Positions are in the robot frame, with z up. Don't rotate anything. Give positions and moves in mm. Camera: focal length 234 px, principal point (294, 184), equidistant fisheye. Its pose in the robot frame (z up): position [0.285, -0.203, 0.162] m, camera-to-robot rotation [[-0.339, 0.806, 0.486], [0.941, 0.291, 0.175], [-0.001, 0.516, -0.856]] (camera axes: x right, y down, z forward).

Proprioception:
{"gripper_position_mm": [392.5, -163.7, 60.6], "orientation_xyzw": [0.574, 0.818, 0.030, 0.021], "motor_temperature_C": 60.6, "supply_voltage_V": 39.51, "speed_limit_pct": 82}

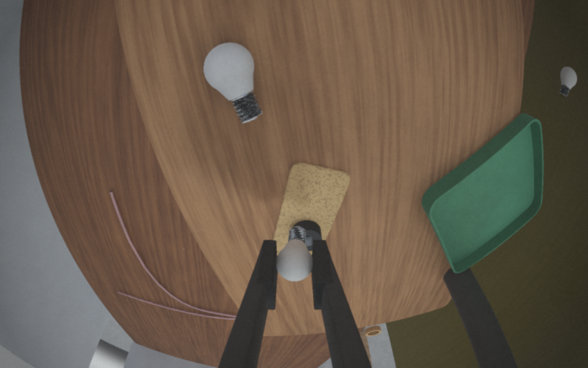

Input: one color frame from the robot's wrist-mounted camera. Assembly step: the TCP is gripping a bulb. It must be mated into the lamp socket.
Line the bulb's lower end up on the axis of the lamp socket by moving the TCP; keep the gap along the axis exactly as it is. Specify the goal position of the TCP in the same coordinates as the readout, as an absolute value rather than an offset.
[423.4, -143.2, 60.6]
